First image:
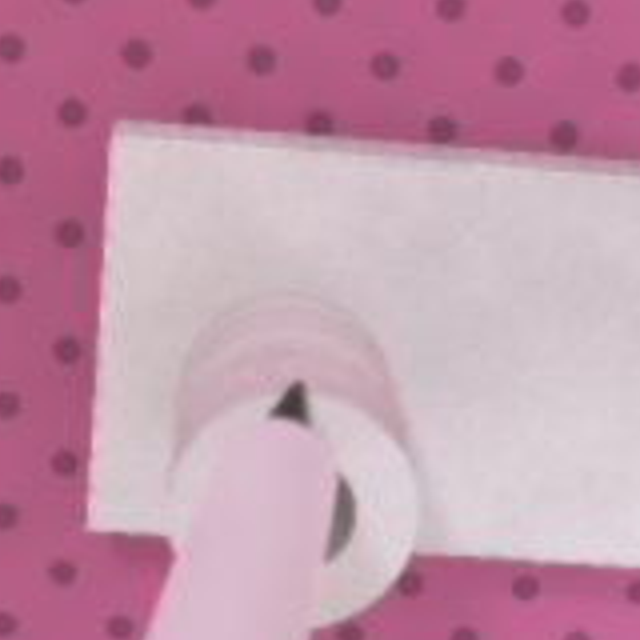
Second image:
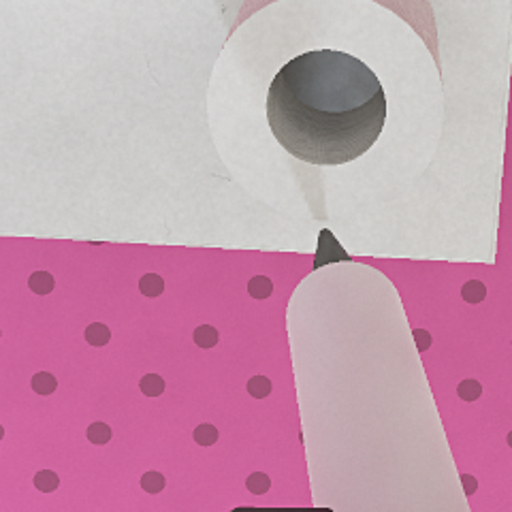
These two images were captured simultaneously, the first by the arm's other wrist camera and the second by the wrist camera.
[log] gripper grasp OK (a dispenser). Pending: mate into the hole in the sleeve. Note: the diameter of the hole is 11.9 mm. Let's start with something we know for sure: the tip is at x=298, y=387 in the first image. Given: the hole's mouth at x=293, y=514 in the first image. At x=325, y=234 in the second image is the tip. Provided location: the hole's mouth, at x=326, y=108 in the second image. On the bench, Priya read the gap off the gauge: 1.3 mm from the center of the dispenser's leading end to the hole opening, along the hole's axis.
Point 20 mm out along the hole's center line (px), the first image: x=298, y=604
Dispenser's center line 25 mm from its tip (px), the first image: x=271, y=485
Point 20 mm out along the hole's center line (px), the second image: x=317, y=161
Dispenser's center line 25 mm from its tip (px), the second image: x=346, y=322
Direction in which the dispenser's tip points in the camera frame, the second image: [-0.20, -0.27, 0.94]
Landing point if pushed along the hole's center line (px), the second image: x=325, y=230
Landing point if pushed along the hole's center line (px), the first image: x=297, y=383
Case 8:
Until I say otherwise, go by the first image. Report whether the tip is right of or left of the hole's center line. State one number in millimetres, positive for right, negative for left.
1
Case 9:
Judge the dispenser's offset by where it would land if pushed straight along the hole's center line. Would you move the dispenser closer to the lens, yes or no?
No
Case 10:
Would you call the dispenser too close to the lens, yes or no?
Yes
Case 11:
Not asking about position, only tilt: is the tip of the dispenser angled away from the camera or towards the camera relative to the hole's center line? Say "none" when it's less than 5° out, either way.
none
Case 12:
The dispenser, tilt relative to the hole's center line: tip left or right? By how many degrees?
6° right
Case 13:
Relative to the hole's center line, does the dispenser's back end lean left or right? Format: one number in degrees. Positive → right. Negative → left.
-6
